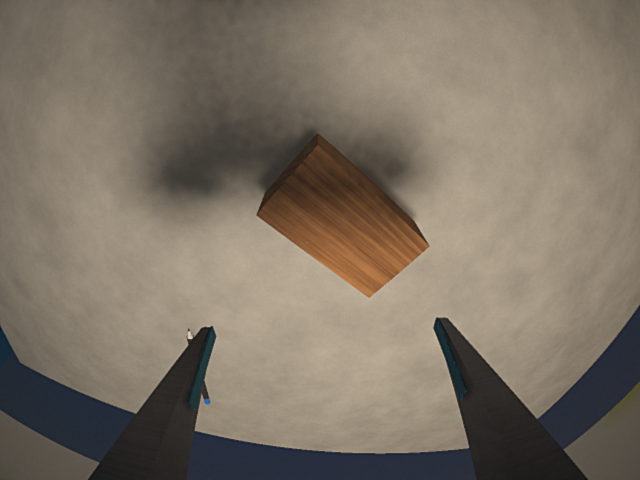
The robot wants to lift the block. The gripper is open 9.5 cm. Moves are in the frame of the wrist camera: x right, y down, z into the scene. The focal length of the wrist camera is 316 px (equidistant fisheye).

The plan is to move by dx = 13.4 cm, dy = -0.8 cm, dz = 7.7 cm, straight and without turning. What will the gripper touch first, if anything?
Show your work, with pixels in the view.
Path of the gripper's tip: [324, 330] to [504, 280]
Height above the table: 11.5 cm to 4.6 cm
Nothing is in the way.
Answer: Nothing
